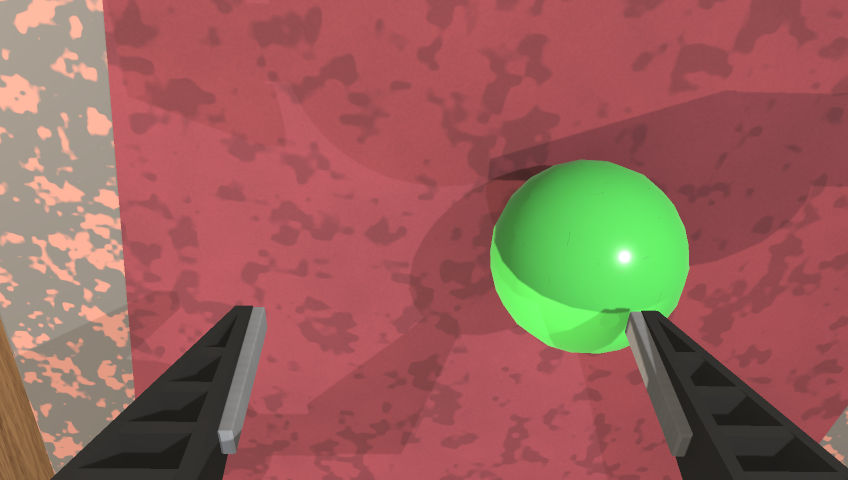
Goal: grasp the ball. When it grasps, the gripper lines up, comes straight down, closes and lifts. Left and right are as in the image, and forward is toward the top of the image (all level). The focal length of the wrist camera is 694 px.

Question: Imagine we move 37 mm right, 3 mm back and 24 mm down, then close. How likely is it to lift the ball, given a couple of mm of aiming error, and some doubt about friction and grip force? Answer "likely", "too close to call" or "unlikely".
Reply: likely
